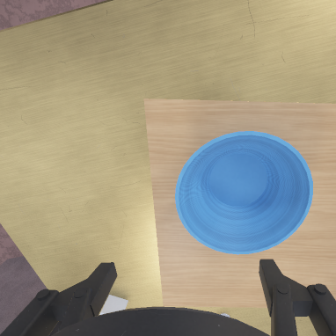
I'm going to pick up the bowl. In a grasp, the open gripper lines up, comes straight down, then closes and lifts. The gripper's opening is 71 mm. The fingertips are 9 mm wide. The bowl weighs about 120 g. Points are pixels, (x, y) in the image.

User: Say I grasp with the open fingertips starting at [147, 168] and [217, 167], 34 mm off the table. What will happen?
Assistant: It swings in the fingers, since they grip too far from its center of mass.
